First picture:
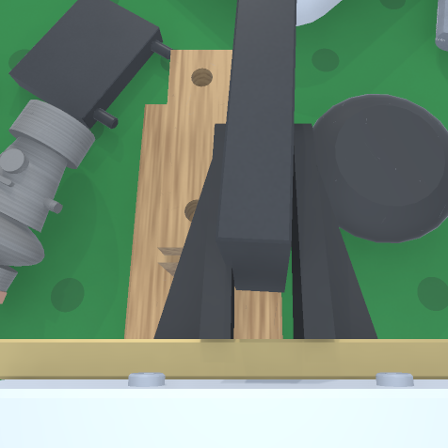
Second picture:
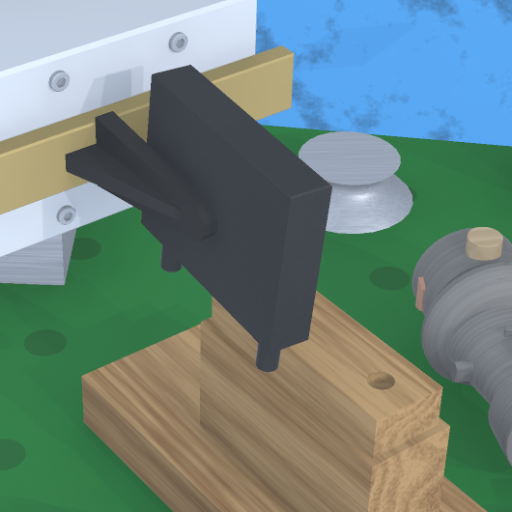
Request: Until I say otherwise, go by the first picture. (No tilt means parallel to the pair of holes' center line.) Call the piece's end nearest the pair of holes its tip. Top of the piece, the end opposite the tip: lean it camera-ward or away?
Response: Camera-ward
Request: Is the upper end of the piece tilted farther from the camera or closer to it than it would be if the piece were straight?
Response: farther
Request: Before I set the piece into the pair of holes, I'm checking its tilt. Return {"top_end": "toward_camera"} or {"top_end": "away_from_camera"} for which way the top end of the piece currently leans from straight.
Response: {"top_end": "away_from_camera"}
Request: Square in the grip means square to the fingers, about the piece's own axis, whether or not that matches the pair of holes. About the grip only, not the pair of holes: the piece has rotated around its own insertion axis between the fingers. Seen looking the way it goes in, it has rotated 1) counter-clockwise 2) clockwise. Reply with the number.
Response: 2
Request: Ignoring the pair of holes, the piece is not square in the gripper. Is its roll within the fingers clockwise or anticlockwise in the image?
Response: Clockwise
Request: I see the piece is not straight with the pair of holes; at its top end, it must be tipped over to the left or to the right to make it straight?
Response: It must be tipped to the right.
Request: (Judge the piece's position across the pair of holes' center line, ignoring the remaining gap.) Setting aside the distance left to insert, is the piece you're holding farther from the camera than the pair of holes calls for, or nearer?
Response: Nearer
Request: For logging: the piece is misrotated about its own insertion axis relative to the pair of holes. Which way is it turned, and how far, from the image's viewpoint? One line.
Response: clockwise 3 degrees
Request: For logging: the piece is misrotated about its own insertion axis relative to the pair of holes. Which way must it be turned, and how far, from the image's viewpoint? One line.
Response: counterclockwise 3 degrees
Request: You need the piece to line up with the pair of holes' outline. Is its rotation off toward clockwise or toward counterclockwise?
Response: It's off toward clockwise.
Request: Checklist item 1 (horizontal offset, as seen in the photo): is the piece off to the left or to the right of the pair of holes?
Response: Right
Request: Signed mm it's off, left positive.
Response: -17.1 mm
